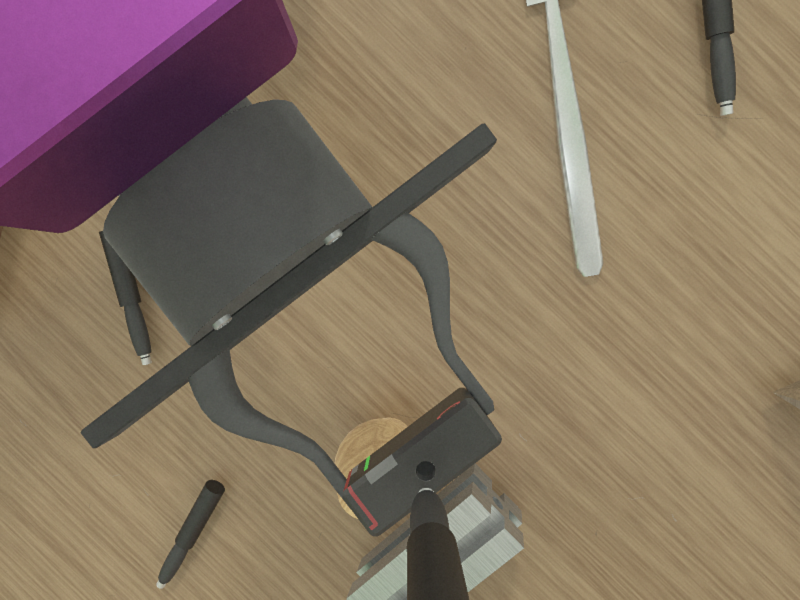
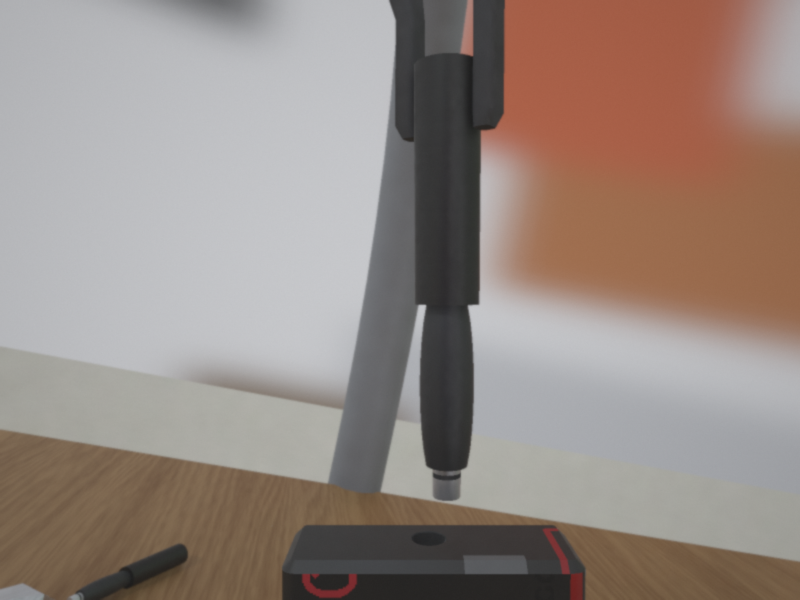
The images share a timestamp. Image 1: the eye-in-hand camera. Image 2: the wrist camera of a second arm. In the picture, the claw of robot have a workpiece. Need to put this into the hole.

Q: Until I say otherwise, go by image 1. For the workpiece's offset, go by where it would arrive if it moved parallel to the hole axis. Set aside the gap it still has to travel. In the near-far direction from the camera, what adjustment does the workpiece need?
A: Move it nearer the camera.

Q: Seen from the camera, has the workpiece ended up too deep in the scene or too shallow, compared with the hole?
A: Too deep

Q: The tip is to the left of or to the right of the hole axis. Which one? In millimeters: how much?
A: Left, 0.6 mm

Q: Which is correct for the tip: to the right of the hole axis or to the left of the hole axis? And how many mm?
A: Left, 0.6 mm

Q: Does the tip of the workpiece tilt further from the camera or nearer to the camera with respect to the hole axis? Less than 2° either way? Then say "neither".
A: neither

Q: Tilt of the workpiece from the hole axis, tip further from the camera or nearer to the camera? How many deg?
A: 0.0°

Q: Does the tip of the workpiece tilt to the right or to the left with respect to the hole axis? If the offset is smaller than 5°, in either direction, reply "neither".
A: neither
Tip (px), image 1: [426, 496]
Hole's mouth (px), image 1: [425, 471]
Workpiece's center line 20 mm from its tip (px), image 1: [429, 529]
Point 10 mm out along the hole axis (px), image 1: [427, 484]
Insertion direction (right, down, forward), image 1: [0.00, -0.01, 1.00]
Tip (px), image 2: [446, 496]
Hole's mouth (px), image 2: [428, 538]
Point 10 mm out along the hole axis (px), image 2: [428, 469]
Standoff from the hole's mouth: 4.8 mm
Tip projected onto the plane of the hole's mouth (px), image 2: [446, 528]
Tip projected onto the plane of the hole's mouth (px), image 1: [425, 489]
